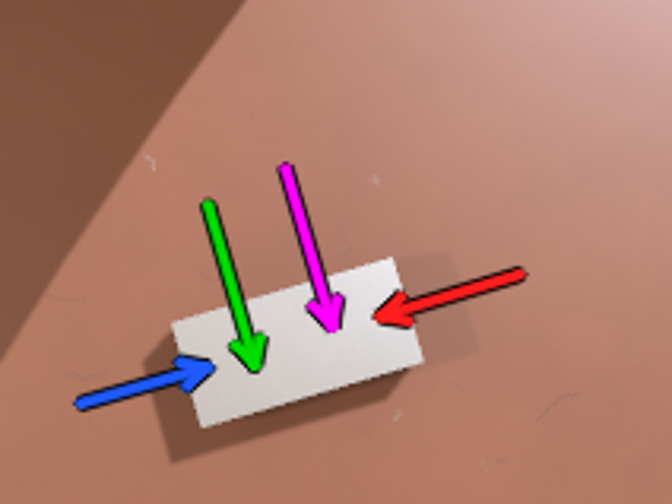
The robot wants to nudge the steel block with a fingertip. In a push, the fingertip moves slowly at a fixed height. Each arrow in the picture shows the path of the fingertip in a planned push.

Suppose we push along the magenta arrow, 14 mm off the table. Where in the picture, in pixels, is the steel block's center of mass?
(297, 341)

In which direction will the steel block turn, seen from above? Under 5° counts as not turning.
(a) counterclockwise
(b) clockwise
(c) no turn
b
